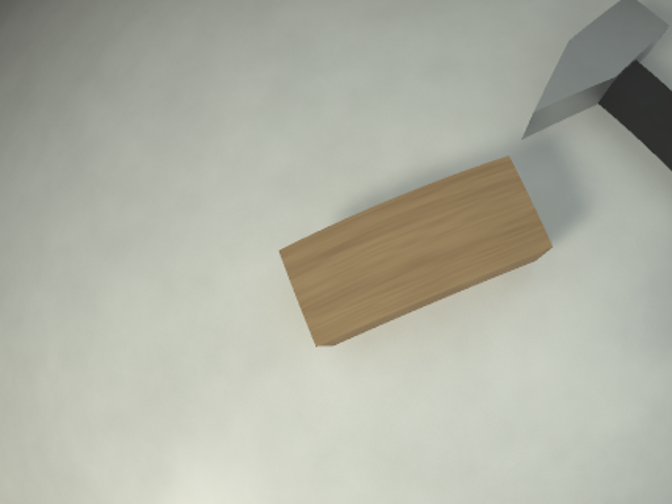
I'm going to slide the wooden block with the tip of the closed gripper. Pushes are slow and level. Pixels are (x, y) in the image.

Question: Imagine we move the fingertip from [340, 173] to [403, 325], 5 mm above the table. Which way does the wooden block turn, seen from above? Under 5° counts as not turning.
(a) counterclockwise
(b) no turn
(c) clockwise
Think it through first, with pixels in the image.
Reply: In the image, it goes mostly down.
The center of mass is at [415, 252]. Projected to the push's height, it's at [416, 257].
The push's line passes left of the center of mass.
Pushing down, left of the center of mass, turns it counterclockwise.
Answer: a
